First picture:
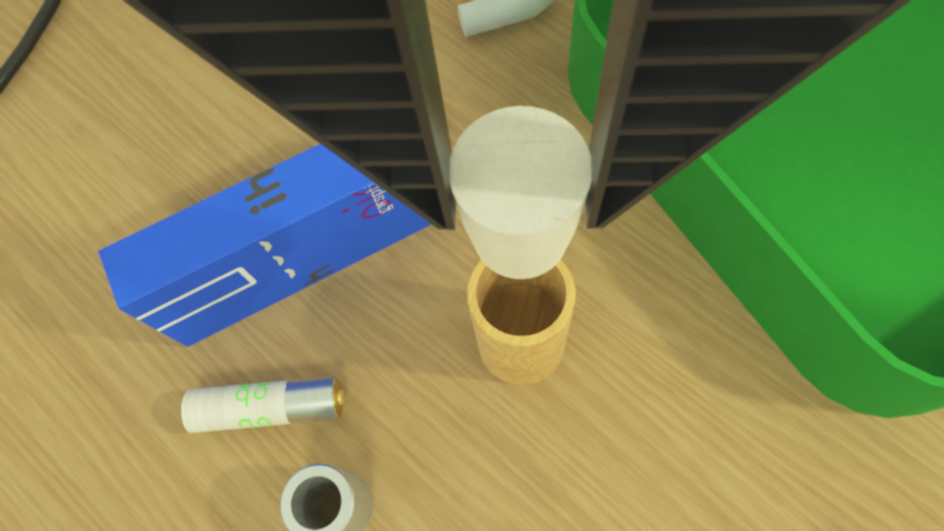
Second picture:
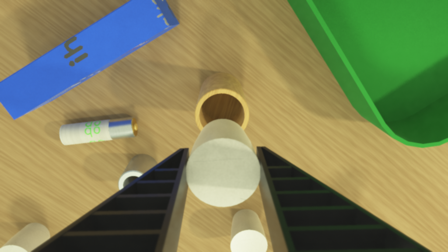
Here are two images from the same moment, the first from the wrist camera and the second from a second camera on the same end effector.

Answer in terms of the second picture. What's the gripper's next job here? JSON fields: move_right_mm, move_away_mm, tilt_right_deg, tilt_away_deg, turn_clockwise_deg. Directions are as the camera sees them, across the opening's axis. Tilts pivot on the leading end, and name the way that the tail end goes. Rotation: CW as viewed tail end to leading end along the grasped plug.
{"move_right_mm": 0.0, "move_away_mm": 0.0, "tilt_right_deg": 0, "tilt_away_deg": 0, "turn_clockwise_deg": 0}
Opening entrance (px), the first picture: (520, 292)
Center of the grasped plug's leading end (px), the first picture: (520, 234)
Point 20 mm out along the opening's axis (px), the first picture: (520, 267)
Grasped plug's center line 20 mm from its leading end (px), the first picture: (520, 195)
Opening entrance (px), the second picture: (221, 115)
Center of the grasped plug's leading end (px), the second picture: (222, 142)
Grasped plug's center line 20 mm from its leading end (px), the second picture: (222, 160)
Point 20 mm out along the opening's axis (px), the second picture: (222, 126)
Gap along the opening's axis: 42 mm
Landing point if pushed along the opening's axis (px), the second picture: (222, 115)
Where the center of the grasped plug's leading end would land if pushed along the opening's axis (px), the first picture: (521, 292)
